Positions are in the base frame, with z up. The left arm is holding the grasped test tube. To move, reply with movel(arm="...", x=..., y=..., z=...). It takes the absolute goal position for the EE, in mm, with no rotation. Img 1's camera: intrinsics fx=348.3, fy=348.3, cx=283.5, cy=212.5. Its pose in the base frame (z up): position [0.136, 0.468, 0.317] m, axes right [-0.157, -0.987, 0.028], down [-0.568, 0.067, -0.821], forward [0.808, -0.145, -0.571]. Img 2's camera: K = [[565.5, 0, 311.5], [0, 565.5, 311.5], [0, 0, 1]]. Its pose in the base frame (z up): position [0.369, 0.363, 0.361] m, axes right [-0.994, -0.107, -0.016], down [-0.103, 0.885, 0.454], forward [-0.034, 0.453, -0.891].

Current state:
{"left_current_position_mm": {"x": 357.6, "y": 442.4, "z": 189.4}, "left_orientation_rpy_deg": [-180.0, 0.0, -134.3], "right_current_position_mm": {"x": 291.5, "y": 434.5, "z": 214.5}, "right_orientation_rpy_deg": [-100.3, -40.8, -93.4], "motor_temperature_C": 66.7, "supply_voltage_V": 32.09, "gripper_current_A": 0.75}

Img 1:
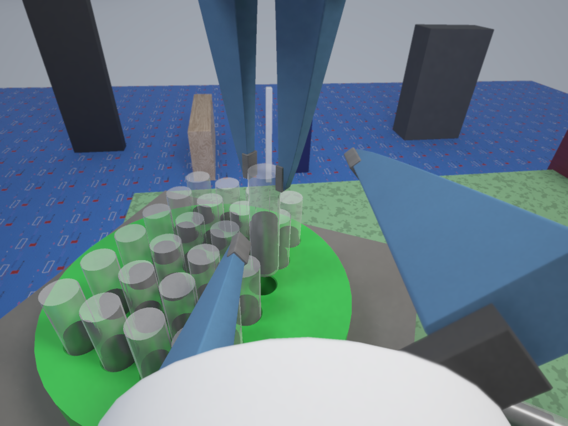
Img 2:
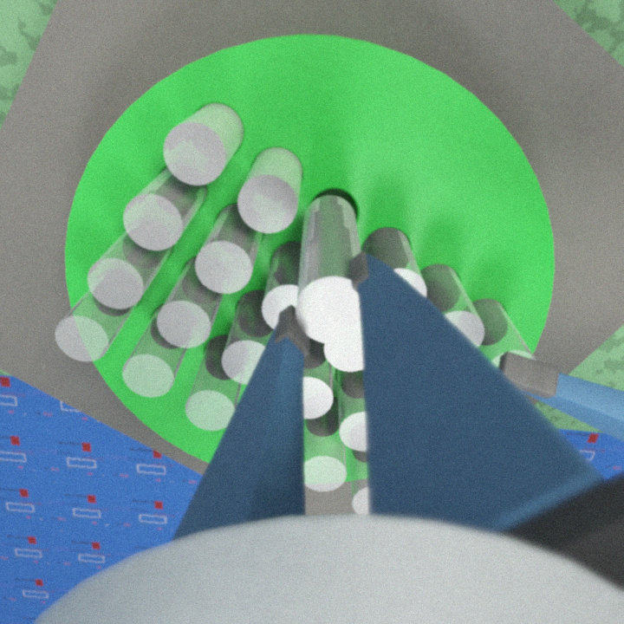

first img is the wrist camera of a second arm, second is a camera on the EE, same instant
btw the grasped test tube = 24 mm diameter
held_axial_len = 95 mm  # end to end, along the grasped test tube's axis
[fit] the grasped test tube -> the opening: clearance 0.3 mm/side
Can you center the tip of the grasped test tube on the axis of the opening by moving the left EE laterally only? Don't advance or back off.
movel(arm="left", x=355.3, y=444.6, z=189.4)
